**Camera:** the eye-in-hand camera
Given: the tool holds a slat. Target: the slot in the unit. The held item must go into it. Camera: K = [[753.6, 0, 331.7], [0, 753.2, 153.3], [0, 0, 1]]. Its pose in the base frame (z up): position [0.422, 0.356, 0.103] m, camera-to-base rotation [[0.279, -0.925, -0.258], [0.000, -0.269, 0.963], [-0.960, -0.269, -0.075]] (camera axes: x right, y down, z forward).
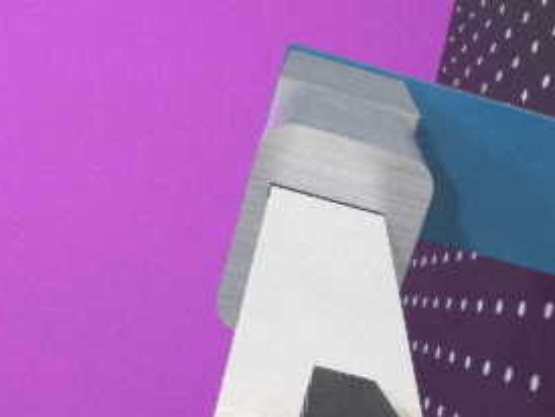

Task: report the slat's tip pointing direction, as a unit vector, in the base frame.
[0.00, 1.00, 0.00]
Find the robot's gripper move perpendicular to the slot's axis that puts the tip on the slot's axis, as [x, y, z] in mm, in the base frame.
[0.1, 0.0, 0.0]
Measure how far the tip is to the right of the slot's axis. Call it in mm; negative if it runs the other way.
0
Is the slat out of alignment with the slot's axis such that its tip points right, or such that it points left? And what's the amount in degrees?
0.0°
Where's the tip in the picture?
x=326, y=207
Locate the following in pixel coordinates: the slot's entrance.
x=326, y=207
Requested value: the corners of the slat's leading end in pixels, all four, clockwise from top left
x=272, y=185, x=383, y=216, x=379, y=229, x=268, y=199
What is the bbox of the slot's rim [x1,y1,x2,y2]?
[267, 184, 384, 229]
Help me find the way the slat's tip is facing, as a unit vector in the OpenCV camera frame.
[0.00, -0.27, 0.96]
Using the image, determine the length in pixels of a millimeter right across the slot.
4.1
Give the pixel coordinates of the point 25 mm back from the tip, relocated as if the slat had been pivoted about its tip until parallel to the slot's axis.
x=325, y=247
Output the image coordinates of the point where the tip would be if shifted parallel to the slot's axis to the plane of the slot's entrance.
x=326, y=207
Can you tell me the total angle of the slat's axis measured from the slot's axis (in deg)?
0.0
